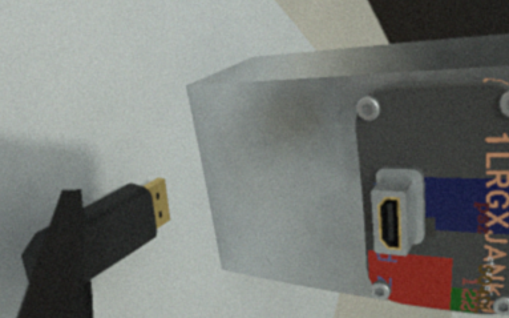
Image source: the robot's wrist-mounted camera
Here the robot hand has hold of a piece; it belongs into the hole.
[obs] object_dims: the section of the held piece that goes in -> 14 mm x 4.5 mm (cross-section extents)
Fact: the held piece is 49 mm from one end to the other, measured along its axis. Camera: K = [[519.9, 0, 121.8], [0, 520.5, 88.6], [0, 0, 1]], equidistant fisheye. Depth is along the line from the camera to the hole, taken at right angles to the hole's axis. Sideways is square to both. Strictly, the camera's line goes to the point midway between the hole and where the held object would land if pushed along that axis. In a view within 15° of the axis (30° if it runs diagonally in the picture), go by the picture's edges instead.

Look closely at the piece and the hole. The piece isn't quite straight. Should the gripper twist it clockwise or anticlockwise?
anticlockwise
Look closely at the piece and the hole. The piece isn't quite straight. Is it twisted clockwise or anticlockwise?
clockwise
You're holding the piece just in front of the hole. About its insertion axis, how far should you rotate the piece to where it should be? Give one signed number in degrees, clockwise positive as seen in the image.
-6°
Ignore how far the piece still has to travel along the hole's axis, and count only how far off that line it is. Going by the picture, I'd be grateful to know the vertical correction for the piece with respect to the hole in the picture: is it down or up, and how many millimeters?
Down, 49 mm
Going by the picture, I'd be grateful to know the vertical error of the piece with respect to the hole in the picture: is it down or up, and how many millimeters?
Up, 49 mm
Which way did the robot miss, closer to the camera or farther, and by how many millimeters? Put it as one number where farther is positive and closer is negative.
+41 mm
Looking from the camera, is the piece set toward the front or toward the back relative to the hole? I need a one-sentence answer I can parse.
It is set toward the back.
